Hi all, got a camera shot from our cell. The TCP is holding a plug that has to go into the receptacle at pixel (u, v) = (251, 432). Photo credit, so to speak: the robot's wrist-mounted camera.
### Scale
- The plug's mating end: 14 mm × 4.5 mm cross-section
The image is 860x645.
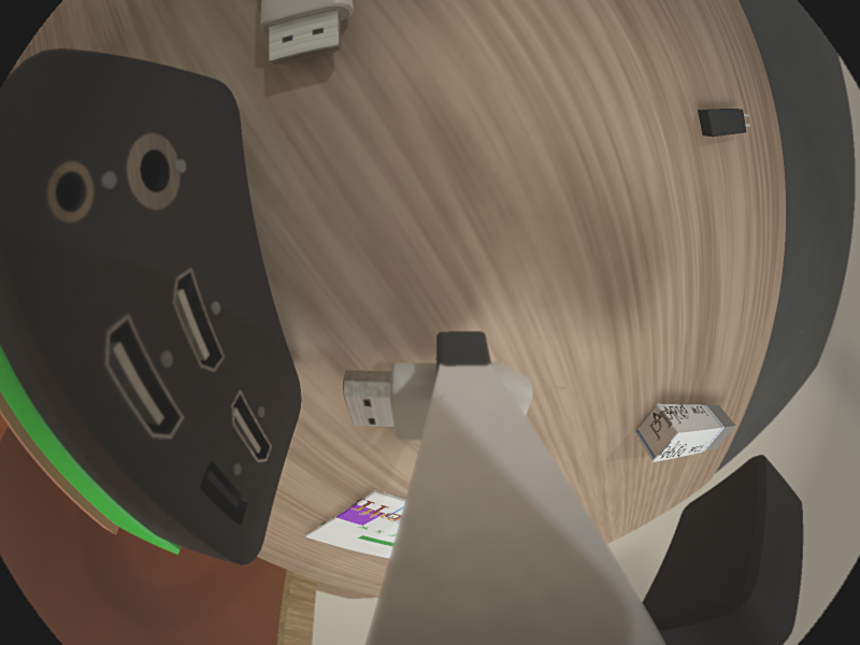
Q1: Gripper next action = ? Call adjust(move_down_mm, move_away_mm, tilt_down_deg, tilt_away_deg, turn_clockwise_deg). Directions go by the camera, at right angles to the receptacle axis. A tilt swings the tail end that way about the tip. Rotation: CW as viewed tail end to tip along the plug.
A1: adjust(5.8, -9.1, -5, 1, 8)
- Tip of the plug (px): [350, 402]
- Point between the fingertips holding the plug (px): [455, 394]
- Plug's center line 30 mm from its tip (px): [502, 402]
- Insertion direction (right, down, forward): [-1.00, 0.08, -0.04]
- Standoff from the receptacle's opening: 17.4 mm
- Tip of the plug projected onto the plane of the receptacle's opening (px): [272, 403]
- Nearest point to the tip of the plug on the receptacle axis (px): [339, 434]
